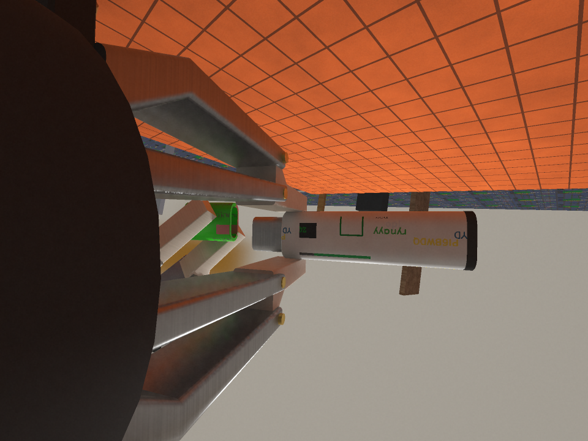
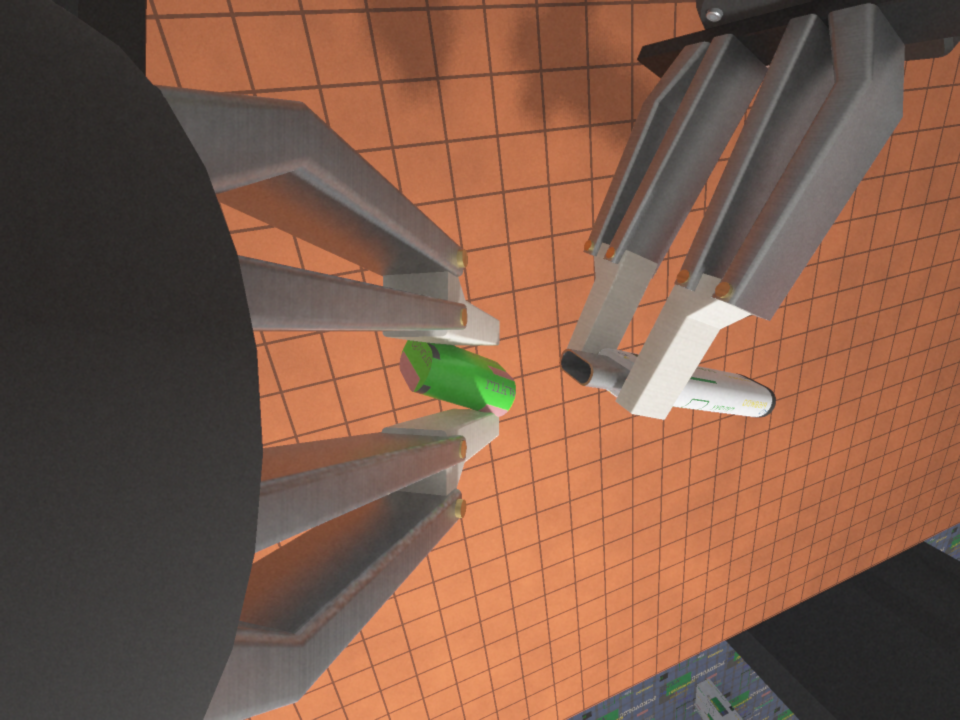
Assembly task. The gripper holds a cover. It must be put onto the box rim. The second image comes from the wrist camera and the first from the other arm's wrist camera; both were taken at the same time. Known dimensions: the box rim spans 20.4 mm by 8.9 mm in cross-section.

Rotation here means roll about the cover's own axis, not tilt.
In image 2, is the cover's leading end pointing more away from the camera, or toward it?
away

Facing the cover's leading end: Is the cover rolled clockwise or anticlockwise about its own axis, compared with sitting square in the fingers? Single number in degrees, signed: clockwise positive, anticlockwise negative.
-27
